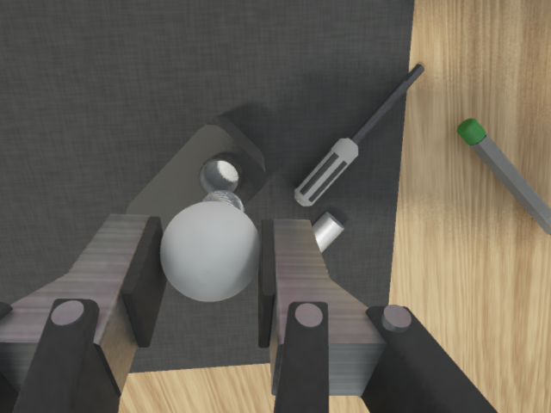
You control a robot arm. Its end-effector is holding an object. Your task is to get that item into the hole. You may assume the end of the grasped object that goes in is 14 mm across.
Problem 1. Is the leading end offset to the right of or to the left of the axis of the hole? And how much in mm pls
4.1 mm right
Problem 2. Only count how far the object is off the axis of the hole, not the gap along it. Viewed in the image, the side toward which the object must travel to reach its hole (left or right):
Left
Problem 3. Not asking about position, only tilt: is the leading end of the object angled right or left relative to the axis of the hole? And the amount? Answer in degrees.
0°
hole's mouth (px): (219, 178)
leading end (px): (222, 209)
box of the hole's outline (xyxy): [201, 160, 238, 196]
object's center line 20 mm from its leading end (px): (215, 235)
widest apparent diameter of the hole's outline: 37 px
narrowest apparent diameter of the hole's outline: 35 px
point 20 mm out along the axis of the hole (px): (214, 193)
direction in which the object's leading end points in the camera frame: [-0.06, -0.33, 0.94]
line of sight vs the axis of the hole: 16°
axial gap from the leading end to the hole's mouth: 33.6 mm
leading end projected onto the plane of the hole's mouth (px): (229, 182)
